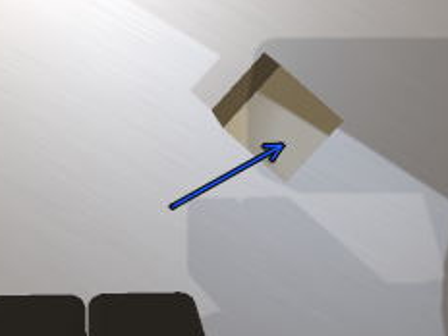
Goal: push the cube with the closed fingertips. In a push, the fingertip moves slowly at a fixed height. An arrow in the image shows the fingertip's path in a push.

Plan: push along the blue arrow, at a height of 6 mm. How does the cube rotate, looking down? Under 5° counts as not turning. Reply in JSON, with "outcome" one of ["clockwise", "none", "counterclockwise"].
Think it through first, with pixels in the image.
The push goes from (172, 206) to (281, 145).
In the image, it goes mostly right.
The center of mass is at (274, 115). Projected to the push's height, it's at (270, 110).
The push's line passes below the center of mass.
Pushing right, below the center of mass, turns it counterclockwise.
Answer: {"outcome": "counterclockwise"}
